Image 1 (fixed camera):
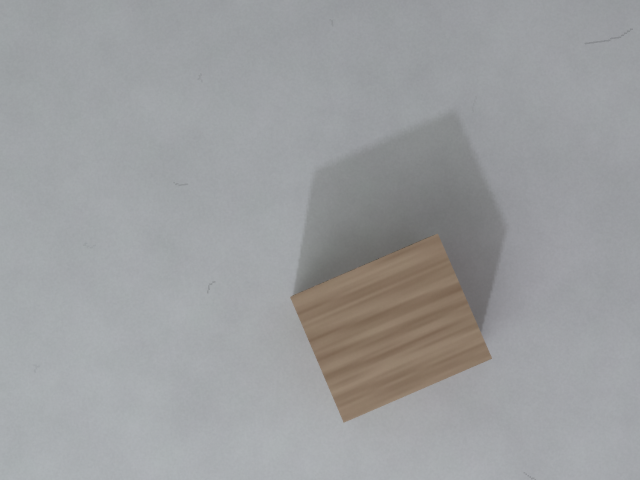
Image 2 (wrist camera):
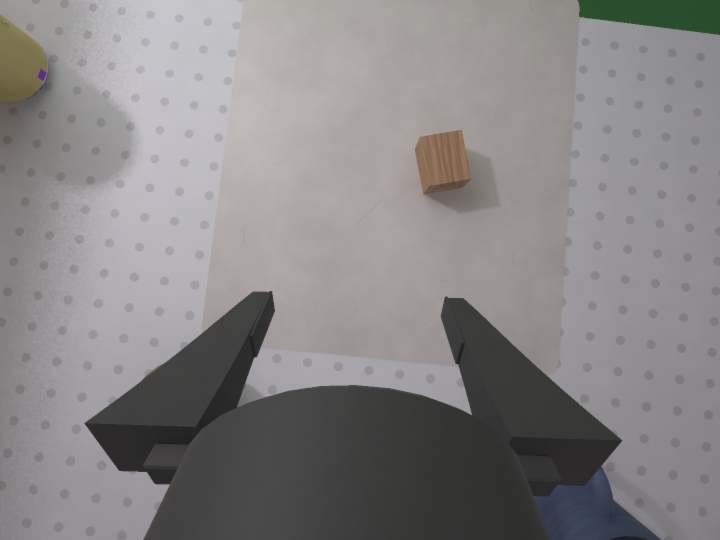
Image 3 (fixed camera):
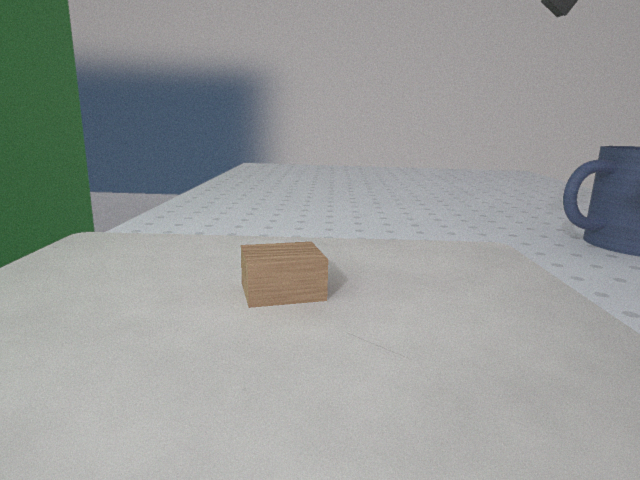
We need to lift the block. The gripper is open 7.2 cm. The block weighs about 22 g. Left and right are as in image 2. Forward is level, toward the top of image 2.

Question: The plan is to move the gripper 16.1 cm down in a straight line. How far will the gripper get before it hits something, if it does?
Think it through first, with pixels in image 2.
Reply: Path of the gripper's tip: (358, 303) to (358, 295)
Height above the table: 14.5 cm to -1.7 cm
After 14.2 cm, a finger hits the table at (317, 299).
Answer: About 14.2 cm
